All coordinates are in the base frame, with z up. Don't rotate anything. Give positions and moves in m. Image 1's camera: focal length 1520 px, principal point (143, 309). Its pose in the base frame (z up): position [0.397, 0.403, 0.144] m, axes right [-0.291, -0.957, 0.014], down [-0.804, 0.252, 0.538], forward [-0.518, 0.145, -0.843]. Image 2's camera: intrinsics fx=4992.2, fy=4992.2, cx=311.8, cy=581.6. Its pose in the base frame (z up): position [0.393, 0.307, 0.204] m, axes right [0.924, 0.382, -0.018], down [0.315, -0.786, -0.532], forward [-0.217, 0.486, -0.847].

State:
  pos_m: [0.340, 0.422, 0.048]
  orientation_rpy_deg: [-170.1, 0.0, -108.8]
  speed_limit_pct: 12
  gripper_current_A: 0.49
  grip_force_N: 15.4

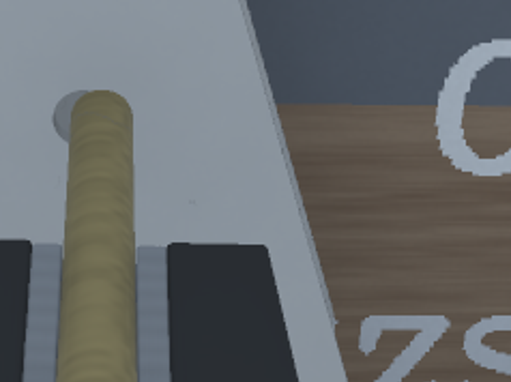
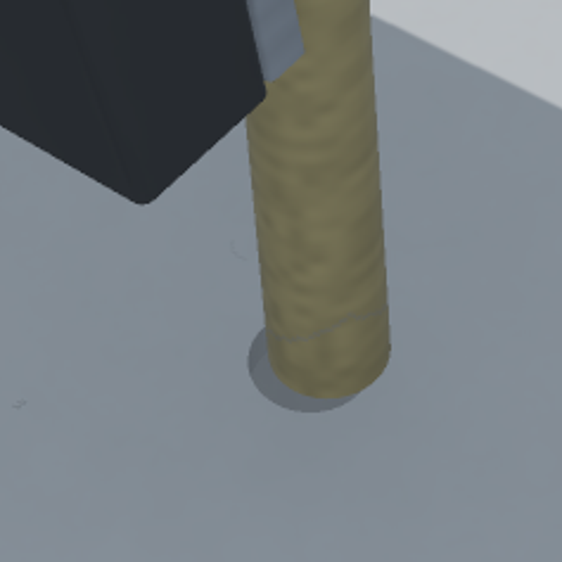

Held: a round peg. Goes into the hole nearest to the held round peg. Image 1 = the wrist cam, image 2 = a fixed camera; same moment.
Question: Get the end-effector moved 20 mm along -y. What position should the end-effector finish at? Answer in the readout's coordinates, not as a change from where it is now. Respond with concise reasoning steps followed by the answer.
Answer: Now at [0.340, 0.422, 0.048]
Move by [0.000, -0.020, 0.000]
x: 0.340 + 0.000 = 0.340
y: 0.422 - 0.020 = 0.402
z: 0.048 + 0.000 = 0.048
Final answer: [0.340, 0.402, 0.048]
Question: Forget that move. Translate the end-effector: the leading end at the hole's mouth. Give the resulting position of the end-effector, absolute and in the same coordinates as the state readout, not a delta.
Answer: [0.338, 0.424, 0.043]
